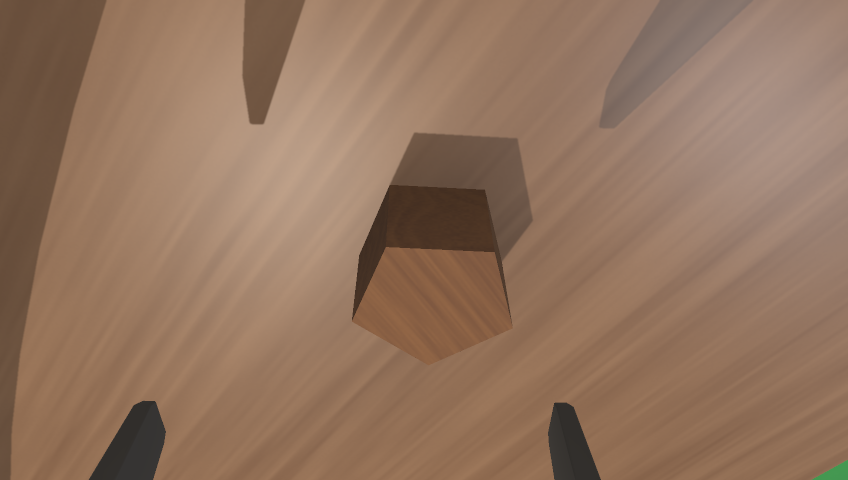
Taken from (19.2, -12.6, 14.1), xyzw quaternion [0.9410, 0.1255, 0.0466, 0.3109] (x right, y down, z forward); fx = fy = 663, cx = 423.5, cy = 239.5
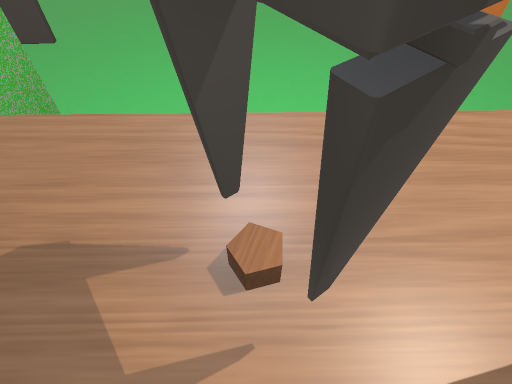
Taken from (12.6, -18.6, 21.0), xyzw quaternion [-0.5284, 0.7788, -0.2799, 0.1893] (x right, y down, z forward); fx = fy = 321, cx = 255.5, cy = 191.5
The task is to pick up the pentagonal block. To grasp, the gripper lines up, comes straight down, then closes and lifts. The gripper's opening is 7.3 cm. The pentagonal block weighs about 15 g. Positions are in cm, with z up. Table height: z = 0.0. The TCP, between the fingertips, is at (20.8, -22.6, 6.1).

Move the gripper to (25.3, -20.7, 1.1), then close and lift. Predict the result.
A finger hits the pentagonal block on the way in.

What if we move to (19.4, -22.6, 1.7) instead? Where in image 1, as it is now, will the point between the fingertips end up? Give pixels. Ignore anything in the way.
(311, 258)

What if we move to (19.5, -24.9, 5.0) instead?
(280, 433)

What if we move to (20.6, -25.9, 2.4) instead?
(335, 381)
